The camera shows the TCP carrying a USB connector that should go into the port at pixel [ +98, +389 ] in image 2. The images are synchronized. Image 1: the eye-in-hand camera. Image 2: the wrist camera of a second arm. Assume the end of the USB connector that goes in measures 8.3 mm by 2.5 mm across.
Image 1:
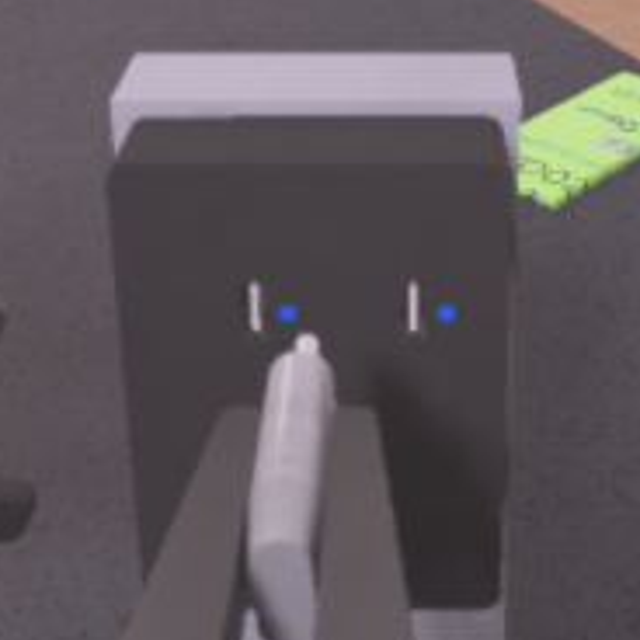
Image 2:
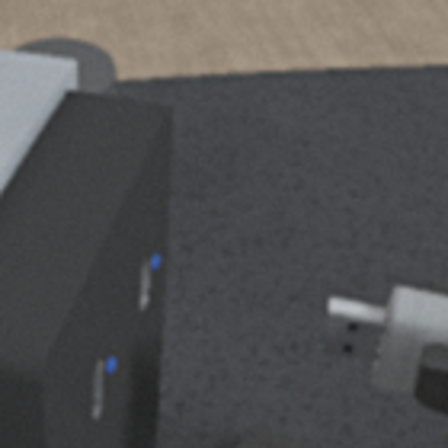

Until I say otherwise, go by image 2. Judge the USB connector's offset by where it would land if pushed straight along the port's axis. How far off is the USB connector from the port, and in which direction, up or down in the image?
13.5 mm up
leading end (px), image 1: [310, 366]
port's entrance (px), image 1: [254, 312]
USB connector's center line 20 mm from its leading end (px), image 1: [295, 495]
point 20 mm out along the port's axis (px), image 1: [235, 410]
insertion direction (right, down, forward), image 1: [0.01, -0.34, 0.94]
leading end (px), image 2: [324, 324]
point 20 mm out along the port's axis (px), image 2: [258, 427]
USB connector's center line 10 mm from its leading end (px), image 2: [406, 342]
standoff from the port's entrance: 25.0 mm
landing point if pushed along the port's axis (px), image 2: [121, 280]
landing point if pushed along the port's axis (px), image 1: [323, 246]
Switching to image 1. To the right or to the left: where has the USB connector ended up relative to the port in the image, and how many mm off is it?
To the right, 7.6 mm
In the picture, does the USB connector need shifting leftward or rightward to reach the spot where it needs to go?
It needs shifting leftward.
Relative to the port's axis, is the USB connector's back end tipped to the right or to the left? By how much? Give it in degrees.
0 degrees
